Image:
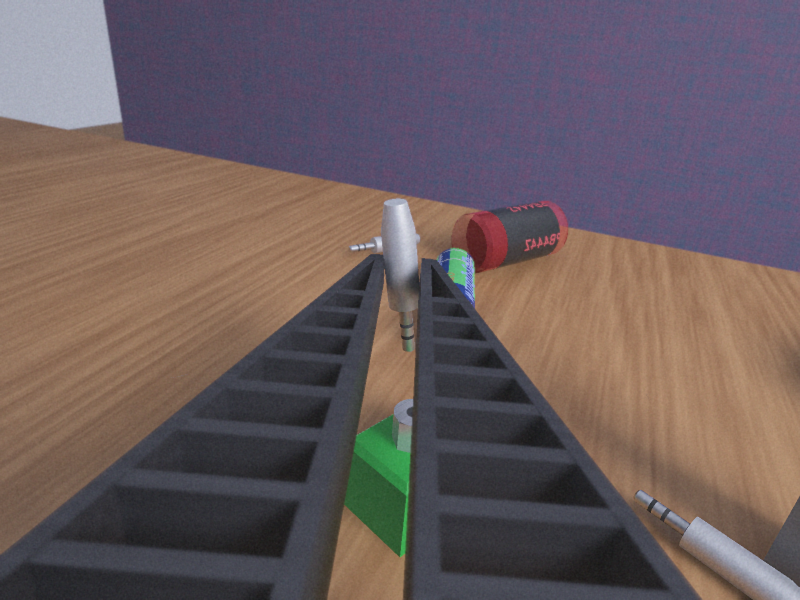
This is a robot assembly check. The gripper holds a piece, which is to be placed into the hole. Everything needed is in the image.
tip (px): [408, 349]
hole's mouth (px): [415, 412]
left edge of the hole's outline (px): [406, 411]
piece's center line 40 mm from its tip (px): [395, 207]
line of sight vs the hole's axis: 51°
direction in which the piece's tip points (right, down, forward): [0.07, 0.89, 0.46]

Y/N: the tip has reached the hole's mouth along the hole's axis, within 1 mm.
yes
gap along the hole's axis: 0.3 mm
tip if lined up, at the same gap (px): [415, 411]
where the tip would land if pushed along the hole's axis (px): [408, 350]

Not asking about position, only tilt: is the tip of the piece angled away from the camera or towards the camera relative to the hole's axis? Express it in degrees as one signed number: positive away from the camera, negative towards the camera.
1

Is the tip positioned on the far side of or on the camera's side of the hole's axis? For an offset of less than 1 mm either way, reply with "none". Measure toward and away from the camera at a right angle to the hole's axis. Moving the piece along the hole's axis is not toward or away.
far side

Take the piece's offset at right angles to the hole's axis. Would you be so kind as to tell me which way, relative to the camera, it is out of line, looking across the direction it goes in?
Away from the camera

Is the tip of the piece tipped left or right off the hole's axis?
right

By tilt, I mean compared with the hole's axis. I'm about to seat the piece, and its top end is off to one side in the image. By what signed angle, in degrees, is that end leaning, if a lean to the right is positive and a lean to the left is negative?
-9°
